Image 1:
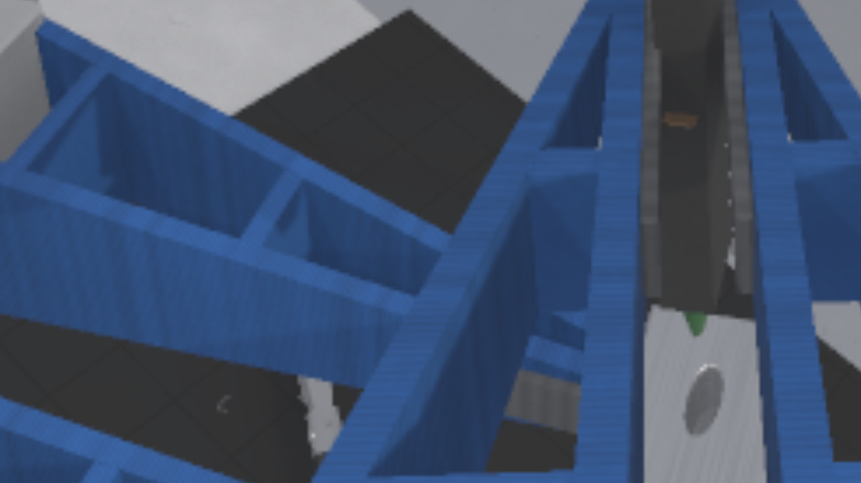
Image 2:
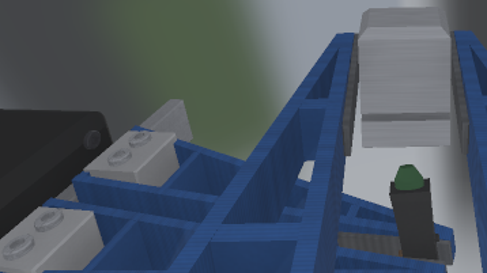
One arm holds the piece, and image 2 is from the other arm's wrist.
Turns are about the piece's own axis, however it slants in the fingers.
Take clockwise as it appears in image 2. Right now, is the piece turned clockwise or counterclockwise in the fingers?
counterclockwise

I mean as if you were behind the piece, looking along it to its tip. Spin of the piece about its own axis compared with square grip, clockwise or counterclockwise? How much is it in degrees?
12° clockwise

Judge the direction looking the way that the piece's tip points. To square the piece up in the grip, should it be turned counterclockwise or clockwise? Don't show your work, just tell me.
counterclockwise

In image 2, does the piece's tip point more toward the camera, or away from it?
toward

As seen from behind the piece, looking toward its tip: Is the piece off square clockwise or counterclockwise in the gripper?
clockwise
